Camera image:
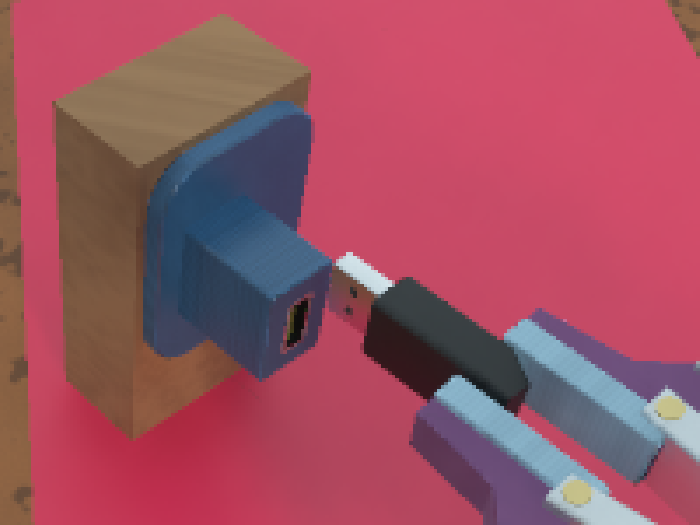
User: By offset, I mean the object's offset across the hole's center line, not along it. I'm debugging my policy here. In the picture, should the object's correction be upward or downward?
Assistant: Downward
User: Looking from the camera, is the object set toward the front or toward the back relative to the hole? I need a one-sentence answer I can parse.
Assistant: It is set toward the front.
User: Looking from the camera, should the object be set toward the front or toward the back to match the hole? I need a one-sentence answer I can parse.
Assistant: It should be set toward the back.
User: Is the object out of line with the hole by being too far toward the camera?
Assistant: Yes
